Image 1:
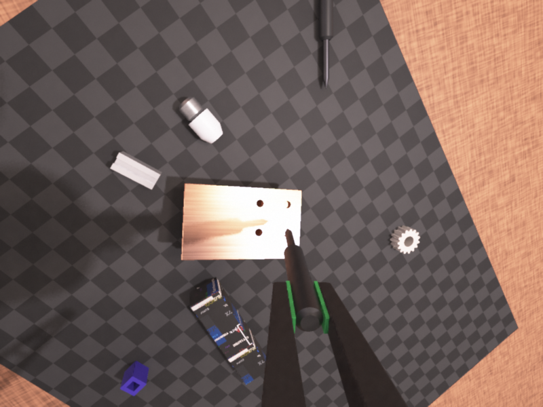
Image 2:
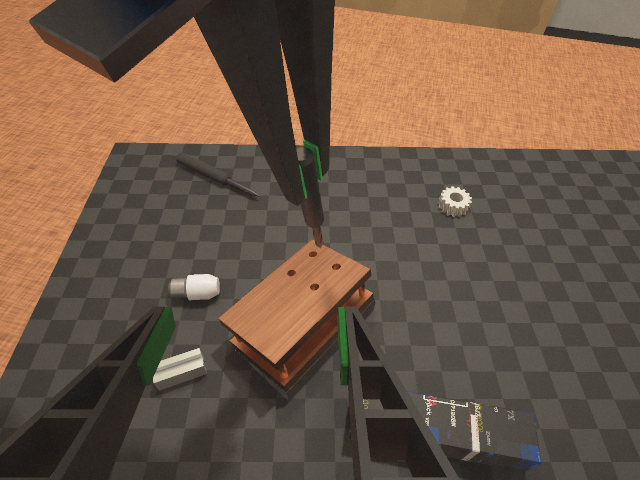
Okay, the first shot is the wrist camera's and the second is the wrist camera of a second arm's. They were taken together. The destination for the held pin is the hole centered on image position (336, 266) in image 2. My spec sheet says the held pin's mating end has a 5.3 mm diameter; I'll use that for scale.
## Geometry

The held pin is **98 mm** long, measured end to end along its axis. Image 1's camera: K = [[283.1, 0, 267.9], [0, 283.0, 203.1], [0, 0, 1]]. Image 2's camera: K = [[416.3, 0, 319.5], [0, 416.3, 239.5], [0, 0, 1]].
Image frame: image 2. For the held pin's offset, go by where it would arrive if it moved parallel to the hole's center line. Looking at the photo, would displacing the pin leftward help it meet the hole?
No
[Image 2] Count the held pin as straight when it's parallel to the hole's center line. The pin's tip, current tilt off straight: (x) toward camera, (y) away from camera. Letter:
y
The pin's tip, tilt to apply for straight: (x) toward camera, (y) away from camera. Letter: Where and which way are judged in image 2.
x
